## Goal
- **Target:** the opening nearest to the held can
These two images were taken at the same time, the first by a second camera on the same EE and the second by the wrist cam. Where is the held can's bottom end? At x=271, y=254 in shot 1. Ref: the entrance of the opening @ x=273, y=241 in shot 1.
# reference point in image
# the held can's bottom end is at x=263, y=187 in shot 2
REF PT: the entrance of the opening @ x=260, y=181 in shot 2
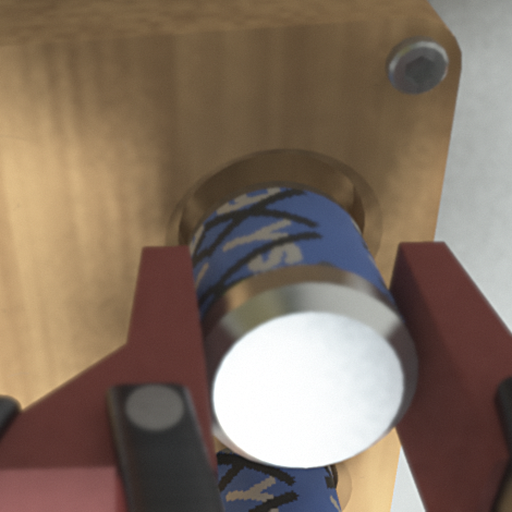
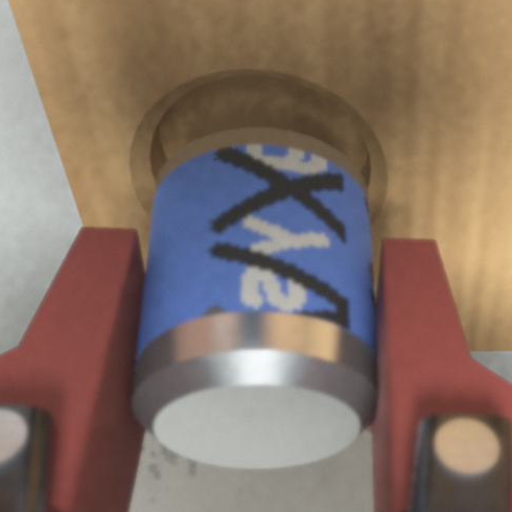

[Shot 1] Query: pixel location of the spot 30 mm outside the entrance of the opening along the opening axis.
x=321, y=426

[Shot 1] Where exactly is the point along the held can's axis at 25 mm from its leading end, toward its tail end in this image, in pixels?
x=303, y=373

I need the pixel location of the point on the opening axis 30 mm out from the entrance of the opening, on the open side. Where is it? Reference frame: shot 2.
x=235, y=404

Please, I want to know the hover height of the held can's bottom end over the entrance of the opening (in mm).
1.9 mm

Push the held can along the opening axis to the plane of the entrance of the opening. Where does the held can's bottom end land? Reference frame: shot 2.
x=264, y=176

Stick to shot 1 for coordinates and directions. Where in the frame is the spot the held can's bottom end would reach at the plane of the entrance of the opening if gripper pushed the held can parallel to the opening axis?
x=269, y=245

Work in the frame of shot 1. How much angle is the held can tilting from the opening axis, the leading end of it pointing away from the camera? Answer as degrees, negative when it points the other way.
11

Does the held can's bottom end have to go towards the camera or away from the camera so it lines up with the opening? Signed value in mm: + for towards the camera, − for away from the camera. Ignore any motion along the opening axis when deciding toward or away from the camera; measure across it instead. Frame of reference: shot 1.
0.6

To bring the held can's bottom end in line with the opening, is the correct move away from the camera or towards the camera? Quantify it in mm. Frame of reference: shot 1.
towards, 0.6 mm

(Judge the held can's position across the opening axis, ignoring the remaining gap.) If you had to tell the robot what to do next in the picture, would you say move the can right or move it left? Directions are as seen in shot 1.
I'd say move it right.

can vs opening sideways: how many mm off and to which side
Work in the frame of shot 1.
0.7 mm, left

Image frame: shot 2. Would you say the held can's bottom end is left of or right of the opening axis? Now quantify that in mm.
right, 0.4 mm
